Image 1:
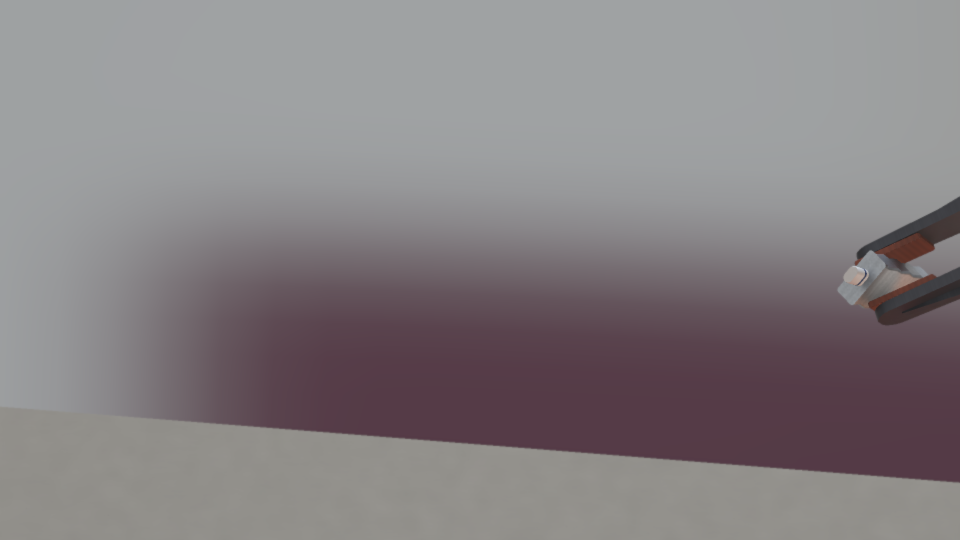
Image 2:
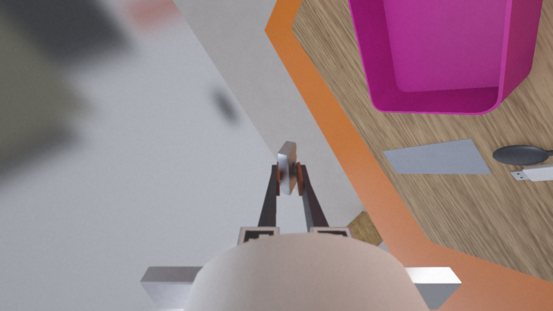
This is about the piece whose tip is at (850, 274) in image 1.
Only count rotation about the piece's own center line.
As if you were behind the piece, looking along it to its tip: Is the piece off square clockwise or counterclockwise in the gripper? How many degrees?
Clockwise, 23.5°
